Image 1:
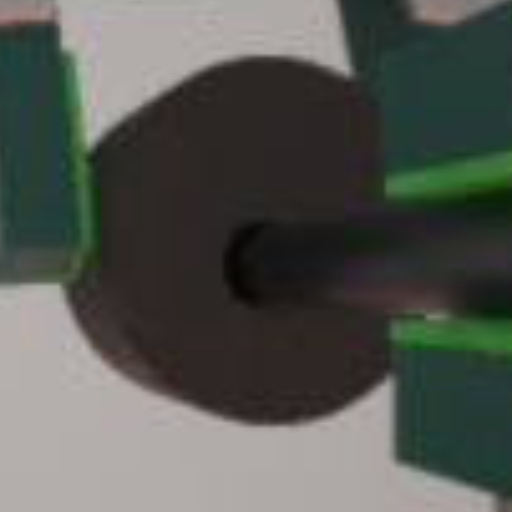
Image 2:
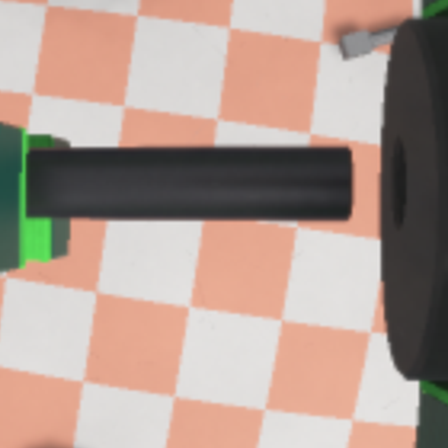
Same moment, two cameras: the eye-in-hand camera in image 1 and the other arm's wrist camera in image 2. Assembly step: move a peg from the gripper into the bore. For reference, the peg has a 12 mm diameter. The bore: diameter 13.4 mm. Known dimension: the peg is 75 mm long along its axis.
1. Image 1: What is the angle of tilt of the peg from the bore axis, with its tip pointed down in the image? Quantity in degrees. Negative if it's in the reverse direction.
0
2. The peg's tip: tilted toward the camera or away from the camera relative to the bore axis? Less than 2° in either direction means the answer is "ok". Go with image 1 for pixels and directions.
ok
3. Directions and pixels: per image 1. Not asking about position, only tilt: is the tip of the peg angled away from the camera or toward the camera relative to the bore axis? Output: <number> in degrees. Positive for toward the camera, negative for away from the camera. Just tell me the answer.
0
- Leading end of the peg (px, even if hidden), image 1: (286,264)
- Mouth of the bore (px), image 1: (268,265)
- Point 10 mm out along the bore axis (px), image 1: (292,264)
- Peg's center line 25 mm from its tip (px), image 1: (359,261)
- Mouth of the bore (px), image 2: (398,183)
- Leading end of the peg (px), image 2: (350,183)
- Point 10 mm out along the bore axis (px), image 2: (336,183)
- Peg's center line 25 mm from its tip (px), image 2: (193,183)
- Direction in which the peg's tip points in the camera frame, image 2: [0.97, 0.00, -0.24]
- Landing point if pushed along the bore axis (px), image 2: (398,183)
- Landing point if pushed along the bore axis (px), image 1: (268,265)
